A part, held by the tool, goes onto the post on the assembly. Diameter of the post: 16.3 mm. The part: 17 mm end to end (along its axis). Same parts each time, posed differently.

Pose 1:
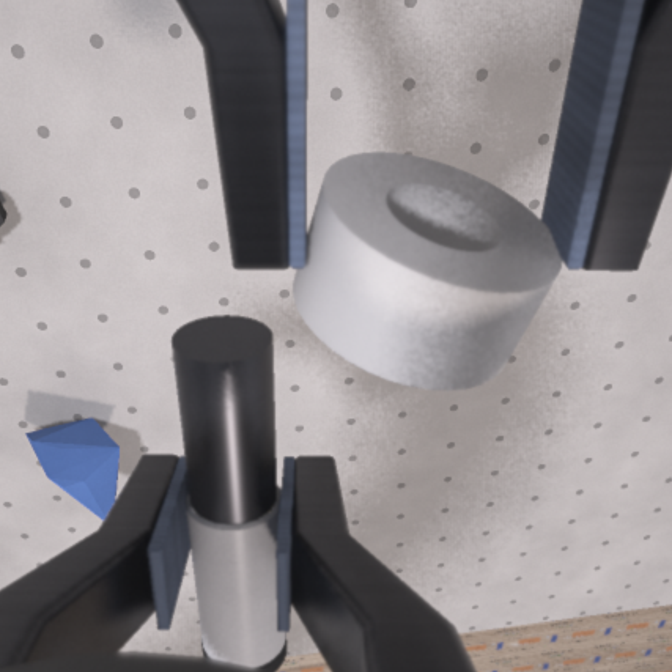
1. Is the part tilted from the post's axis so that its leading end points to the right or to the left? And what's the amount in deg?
15 deg left
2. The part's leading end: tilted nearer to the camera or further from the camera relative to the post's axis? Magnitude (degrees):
9 deg further
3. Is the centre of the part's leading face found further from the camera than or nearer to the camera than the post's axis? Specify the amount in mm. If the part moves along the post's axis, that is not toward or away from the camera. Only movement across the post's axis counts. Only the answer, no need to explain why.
2.7 mm nearer
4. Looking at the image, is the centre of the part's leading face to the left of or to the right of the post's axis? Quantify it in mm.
28.1 mm right
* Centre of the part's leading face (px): [402, 314]
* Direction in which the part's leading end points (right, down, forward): [-0.25, 0.65, 0.71]

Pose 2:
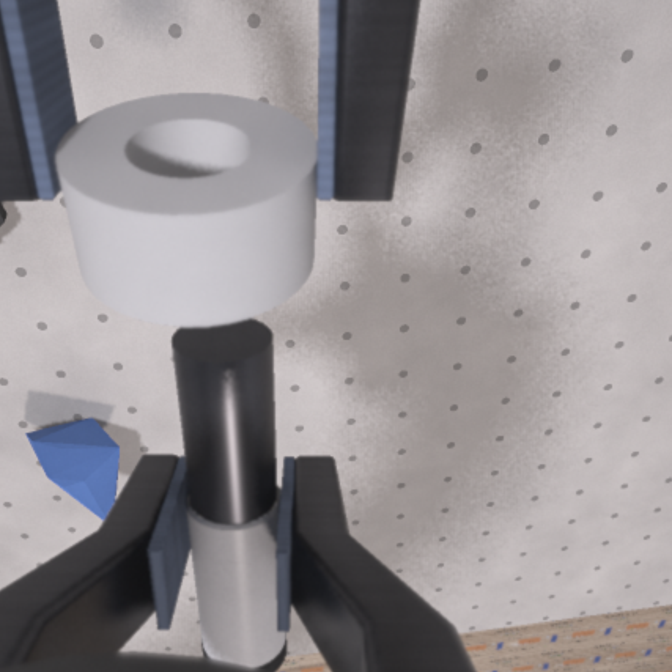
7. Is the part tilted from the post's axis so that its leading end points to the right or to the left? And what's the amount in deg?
0 deg
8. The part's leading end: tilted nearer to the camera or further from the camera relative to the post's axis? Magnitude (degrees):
11 deg further
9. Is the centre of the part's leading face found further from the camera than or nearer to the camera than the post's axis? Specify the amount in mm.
0.4 mm further
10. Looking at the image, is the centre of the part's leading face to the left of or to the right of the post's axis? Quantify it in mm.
2.7 mm left
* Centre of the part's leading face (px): [198, 256]
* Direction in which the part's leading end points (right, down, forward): [-0.02, 0.66, 0.75]

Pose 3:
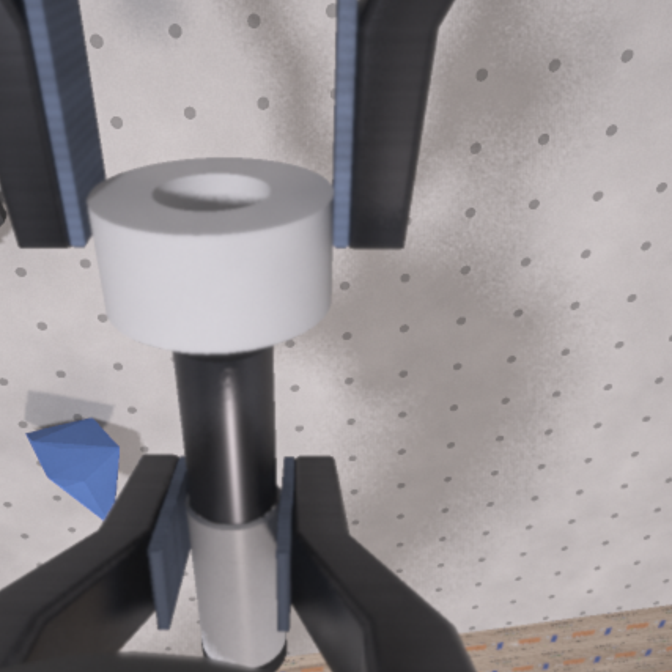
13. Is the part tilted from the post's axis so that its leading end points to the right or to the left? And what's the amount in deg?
0 deg
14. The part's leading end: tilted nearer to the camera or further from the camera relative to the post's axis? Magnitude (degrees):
0 deg
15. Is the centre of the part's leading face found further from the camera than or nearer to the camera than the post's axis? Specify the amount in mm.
0.0 mm
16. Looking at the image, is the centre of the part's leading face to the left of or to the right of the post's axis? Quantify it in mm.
0.0 mm
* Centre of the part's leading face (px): [219, 300]
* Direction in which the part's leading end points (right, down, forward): [0.01, 0.79, 0.61]
